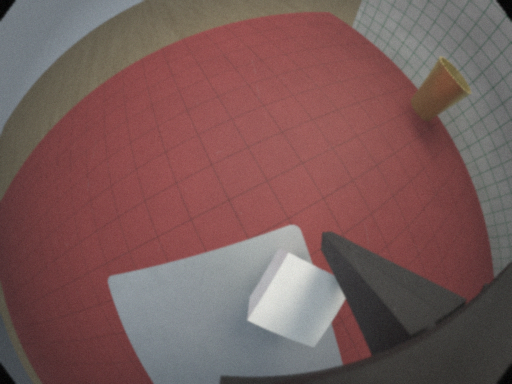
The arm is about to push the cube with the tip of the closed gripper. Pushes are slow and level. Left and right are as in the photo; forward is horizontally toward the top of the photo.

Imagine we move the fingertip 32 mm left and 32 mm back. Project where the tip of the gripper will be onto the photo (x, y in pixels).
(286, 281)

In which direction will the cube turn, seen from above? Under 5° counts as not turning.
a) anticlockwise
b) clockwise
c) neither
a
